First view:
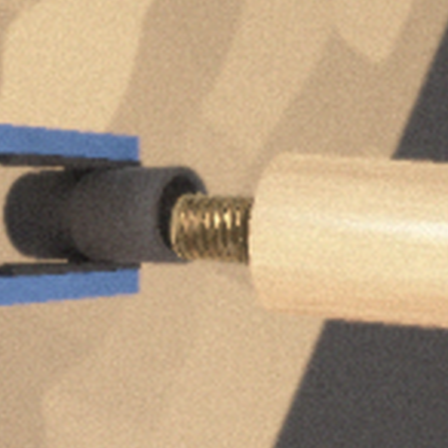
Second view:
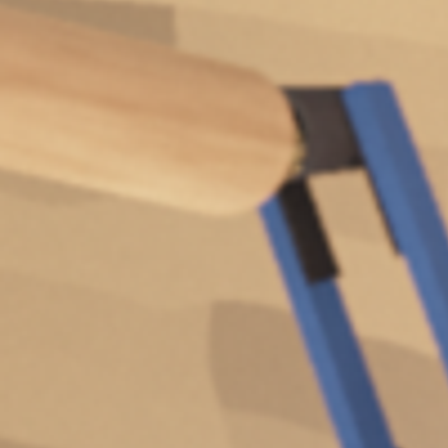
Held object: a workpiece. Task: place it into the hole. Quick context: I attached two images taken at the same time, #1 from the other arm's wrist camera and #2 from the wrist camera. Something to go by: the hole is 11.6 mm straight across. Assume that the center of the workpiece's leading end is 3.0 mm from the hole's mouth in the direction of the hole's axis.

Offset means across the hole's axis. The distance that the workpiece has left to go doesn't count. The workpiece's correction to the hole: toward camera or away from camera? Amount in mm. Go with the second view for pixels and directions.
Away from camera, 2 mm.
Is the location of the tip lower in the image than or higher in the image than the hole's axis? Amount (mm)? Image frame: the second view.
lower, 3 mm
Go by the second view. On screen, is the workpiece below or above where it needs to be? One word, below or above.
below
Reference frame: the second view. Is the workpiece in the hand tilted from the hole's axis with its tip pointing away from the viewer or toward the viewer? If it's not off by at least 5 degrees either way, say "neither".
neither
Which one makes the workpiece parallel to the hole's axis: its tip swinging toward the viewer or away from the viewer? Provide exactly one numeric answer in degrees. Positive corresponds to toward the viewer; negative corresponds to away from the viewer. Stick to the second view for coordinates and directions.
1
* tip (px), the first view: (185, 226)
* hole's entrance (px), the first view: (182, 215)
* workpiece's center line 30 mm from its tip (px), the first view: (384, 240)
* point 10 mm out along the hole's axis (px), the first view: (237, 215)
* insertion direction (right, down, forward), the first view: [-0.78, 0.00, 0.63]
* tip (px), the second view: (274, 150)
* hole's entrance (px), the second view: (268, 133)
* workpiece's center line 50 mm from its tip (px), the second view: (91, 107)
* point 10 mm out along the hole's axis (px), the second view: (236, 135)
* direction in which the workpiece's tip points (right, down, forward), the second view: [0.64, 0.16, 0.75]
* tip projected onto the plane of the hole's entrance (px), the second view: (284, 150)
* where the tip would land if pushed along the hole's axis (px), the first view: (169, 225)
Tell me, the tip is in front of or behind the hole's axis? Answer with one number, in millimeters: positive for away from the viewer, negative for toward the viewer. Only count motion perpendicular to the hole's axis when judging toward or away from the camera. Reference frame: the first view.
-3
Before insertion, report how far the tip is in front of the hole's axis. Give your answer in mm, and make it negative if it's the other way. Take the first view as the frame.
3
